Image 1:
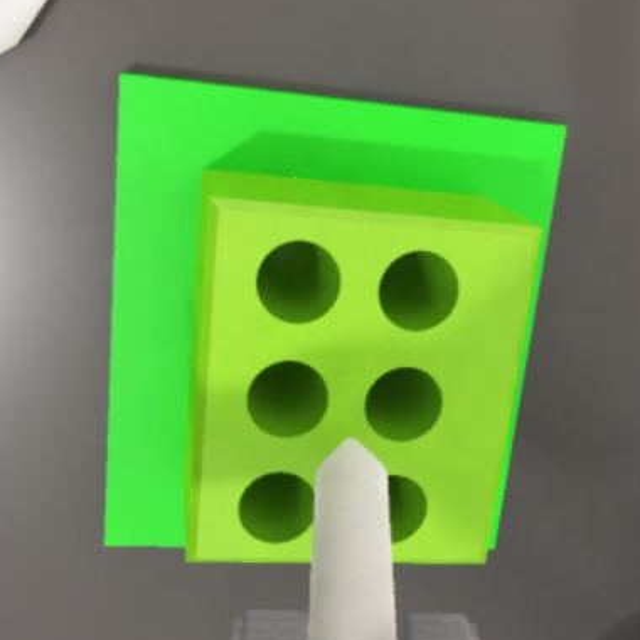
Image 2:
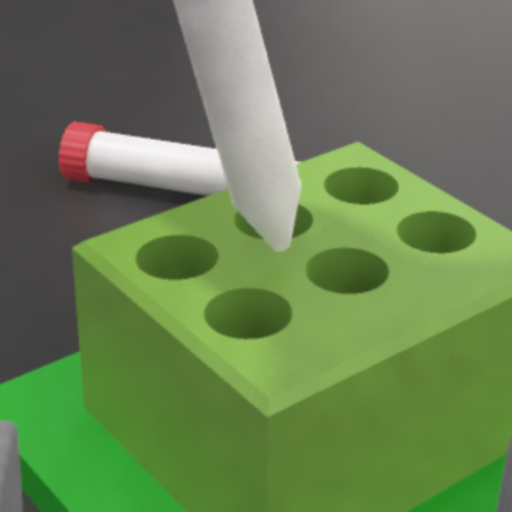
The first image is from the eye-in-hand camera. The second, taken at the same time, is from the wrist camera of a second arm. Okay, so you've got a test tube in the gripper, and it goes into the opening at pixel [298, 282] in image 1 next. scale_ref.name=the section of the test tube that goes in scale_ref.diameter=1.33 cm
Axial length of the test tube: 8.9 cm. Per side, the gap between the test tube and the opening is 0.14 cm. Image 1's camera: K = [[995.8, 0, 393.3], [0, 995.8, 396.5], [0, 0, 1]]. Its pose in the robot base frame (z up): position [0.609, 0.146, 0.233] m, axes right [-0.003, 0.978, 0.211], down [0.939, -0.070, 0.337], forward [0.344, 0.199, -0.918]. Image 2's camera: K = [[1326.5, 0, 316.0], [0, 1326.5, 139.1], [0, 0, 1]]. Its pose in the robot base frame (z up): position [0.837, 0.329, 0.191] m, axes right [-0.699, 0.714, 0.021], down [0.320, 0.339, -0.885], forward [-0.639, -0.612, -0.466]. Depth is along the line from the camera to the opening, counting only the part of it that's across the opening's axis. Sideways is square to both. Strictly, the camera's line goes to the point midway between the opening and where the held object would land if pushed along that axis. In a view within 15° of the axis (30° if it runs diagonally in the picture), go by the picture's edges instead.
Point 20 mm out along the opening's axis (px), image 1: (313, 310)
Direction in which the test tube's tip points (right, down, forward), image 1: [-0.04, -0.50, 0.87]
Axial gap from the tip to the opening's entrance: 3.0 mm
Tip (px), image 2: (281, 246)
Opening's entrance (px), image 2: (361, 185)
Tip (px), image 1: (351, 445)
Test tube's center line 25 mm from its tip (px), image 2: (250, 133)
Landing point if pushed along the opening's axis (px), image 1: (348, 439)
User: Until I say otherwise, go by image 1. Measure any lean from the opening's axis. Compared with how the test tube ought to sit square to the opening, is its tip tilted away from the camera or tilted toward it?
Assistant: Toward it
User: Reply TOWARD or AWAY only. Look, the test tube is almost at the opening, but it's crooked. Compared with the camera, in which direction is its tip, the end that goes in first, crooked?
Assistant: TOWARD
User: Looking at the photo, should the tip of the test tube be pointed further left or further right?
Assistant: It should be pointed further left.
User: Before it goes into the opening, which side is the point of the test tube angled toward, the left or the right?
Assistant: It's angled toward the right.
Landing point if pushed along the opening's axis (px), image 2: (281, 259)
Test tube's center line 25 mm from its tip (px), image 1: (351, 522)
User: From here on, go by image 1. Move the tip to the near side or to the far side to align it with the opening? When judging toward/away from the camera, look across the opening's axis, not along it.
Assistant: Near side
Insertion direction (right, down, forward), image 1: [-0.21, -0.34, 0.92]
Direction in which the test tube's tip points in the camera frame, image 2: [0.22, 0.86, 0.46]
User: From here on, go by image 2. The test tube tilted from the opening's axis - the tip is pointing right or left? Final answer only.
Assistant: Right
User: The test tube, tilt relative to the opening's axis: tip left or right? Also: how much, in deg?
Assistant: 14° right
